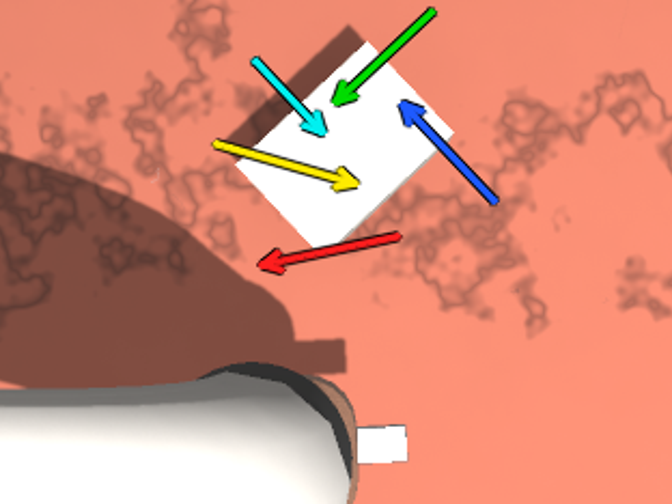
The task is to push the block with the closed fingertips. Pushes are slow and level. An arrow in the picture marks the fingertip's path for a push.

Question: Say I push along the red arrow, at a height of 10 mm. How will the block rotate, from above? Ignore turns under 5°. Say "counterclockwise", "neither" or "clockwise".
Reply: clockwise
